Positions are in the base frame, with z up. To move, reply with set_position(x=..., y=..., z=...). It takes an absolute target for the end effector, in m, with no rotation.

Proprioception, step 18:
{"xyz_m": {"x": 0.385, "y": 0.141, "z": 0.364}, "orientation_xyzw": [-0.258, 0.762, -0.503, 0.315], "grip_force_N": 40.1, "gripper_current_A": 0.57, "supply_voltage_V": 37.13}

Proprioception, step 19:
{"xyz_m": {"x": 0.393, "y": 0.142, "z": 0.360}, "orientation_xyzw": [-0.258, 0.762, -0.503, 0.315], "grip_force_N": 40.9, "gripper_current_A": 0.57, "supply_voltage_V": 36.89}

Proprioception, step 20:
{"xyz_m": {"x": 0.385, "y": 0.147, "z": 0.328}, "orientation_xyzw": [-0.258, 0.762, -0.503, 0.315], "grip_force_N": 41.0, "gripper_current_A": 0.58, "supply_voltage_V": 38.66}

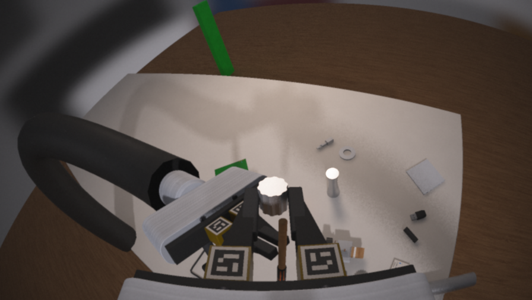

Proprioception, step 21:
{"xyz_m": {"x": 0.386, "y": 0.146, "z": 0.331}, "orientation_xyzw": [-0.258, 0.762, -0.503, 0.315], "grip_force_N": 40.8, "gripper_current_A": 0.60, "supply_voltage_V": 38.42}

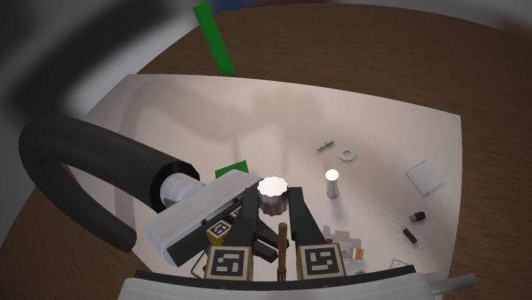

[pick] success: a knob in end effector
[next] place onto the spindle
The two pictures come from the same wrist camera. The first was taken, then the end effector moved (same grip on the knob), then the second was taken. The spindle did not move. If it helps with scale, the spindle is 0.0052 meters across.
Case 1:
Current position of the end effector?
{"x": 0.386, "y": 0.146, "z": 0.331}
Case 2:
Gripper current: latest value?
0.60 A
